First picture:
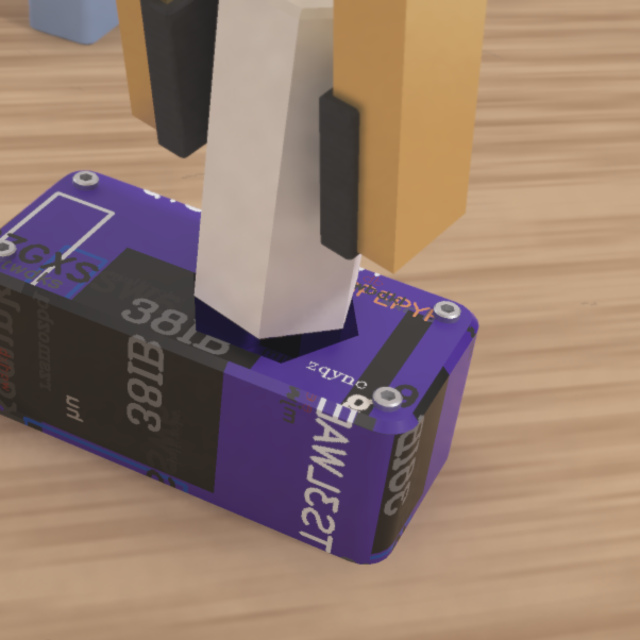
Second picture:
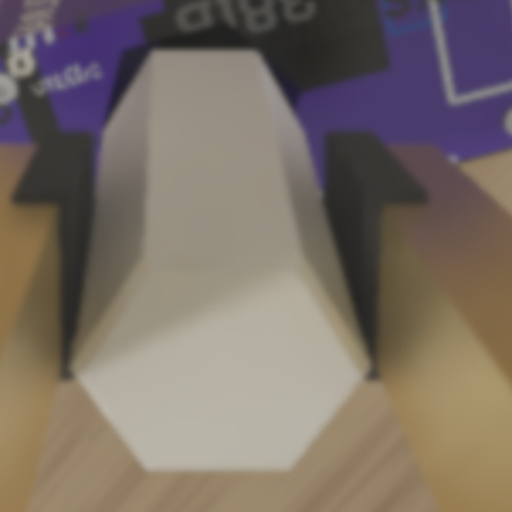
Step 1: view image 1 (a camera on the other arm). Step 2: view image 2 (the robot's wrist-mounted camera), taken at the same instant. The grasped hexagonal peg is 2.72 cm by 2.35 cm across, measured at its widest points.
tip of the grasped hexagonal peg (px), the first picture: [276, 291]
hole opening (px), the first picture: [274, 303]
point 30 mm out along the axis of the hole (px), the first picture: [292, 138]
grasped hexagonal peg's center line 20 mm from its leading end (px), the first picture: [291, 184]
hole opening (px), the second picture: [199, 118]
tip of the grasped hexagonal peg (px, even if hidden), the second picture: [203, 128]
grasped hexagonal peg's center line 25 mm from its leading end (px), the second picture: [209, 217]
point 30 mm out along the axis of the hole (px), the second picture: [211, 224]
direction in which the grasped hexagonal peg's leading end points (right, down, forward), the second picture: [0.00, -0.39, 0.92]
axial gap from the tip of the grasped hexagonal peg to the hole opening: 2 mm
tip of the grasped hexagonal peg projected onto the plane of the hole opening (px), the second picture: [202, 123]
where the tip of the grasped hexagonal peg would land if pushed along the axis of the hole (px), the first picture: [275, 300]
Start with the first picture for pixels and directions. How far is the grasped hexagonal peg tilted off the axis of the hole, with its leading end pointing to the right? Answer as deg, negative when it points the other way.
-1.1
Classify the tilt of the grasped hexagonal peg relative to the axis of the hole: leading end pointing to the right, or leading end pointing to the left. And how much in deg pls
1.1 degrees left
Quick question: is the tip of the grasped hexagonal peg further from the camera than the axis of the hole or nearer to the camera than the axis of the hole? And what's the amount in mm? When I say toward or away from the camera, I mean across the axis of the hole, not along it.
1 mm further
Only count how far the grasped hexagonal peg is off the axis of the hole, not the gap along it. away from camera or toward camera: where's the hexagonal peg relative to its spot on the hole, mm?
away from camera, 1 mm
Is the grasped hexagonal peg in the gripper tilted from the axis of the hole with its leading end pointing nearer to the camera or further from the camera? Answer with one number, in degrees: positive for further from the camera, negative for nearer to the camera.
0.5
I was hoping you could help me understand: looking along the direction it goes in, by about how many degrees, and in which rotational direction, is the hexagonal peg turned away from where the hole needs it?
15.9° clockwise
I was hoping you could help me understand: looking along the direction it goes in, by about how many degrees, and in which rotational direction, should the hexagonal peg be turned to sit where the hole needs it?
15.9° counterclockwise
